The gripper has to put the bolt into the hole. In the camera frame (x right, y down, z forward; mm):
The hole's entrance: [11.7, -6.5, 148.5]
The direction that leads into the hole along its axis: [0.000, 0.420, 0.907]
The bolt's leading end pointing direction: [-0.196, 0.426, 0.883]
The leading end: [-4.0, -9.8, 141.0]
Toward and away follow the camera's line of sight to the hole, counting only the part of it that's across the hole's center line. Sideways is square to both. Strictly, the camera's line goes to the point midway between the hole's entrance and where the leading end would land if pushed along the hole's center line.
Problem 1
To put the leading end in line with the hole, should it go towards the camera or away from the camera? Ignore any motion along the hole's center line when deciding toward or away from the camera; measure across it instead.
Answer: Away

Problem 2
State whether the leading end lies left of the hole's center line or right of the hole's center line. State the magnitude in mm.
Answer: 15.7 mm left

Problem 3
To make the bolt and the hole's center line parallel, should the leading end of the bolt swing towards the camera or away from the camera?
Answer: Away

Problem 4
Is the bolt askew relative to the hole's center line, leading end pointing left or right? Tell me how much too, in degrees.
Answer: 11° left
